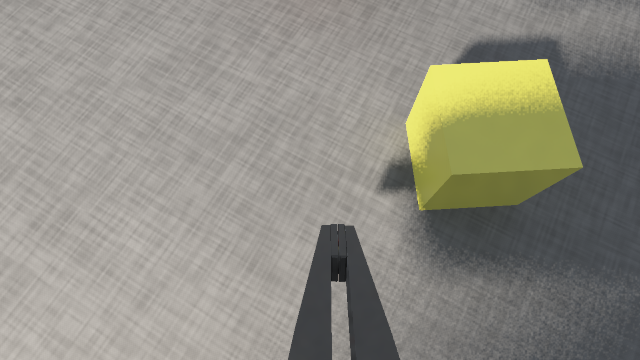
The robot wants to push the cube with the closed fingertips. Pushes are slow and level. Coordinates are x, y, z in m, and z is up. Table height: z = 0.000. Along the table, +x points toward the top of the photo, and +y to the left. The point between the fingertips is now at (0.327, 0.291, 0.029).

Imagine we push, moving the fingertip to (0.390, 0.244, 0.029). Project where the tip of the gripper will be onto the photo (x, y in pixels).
(456, 72)

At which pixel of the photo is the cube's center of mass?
(477, 141)

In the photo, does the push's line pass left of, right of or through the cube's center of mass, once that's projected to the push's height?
Left of it

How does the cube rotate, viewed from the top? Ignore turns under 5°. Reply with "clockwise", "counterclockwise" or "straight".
clockwise
